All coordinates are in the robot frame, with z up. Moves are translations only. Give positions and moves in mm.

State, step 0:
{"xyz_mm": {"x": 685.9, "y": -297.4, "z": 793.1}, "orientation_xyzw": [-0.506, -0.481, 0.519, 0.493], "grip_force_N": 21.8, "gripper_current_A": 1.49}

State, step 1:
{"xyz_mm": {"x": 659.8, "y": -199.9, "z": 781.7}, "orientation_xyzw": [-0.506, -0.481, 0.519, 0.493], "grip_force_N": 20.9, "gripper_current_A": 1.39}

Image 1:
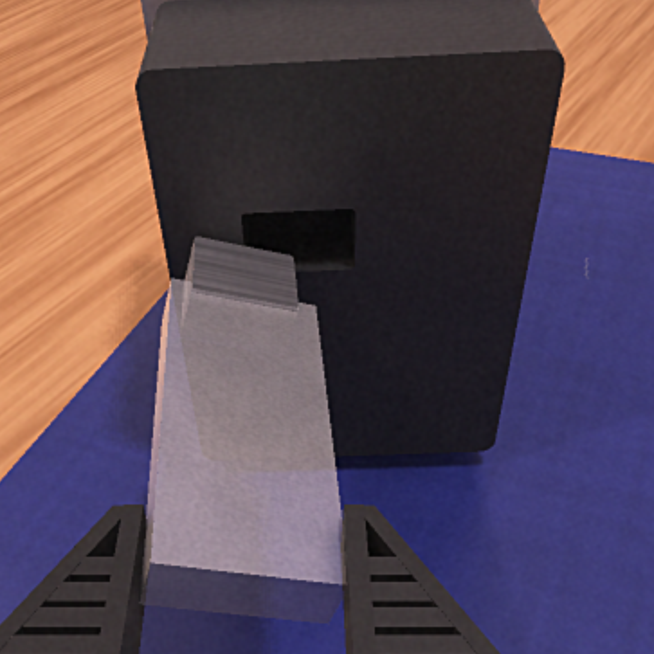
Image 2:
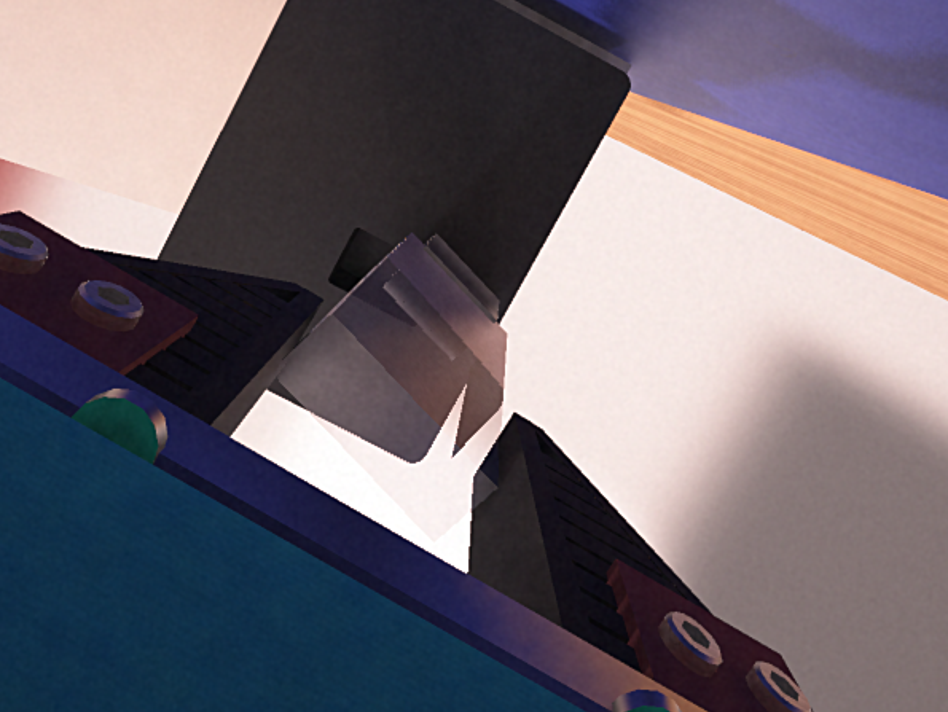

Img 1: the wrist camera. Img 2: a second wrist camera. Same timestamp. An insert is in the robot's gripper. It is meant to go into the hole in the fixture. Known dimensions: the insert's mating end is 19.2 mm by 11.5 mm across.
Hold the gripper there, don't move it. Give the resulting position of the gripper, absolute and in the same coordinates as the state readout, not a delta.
{"x": 659.8, "y": -199.9, "z": 781.7}
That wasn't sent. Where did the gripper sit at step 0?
{"x": 685.9, "y": -297.4, "z": 793.1}
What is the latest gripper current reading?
1.39 A
